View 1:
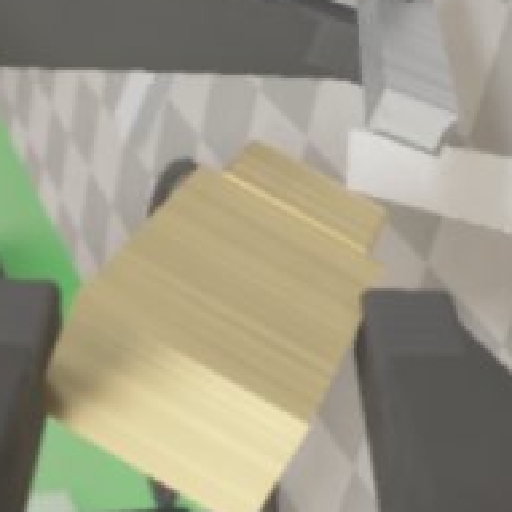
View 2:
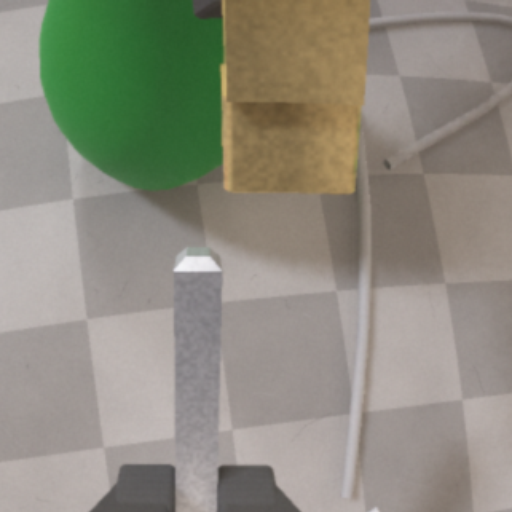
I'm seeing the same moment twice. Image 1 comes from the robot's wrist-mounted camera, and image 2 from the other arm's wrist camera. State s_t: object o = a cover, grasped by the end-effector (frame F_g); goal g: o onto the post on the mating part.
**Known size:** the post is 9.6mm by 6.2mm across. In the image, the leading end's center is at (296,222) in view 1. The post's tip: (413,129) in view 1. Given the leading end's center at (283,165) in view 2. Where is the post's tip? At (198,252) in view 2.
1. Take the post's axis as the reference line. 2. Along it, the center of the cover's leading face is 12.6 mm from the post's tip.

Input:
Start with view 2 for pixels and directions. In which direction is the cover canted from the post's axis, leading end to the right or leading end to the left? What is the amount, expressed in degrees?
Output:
Right, 1°
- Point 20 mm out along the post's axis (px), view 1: (426,223)
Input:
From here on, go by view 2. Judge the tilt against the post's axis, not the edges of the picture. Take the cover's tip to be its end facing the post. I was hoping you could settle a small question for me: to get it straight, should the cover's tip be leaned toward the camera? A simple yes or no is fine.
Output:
Yes
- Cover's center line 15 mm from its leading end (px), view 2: (286,38)
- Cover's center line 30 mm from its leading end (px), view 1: (202,360)
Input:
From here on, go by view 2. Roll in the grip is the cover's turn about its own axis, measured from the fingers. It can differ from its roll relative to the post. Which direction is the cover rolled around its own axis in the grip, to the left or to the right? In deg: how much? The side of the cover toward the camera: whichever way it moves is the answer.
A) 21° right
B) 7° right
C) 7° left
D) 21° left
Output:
D
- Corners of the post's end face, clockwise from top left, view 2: (187,247), (209,247), (210,257), (186,256)
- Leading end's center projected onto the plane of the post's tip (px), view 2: (279,271)
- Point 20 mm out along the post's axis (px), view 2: (199,102)
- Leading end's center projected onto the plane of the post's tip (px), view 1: (299,165)
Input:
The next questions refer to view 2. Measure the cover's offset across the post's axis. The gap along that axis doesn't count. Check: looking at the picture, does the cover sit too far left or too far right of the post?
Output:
Too far right
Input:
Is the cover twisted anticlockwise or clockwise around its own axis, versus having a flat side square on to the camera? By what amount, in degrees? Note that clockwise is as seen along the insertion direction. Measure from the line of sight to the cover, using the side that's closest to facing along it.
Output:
Anticlockwise, 6°
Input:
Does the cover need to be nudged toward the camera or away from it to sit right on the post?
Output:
Away from it
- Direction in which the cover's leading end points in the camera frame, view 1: [0.36, -0.43, 0.83]
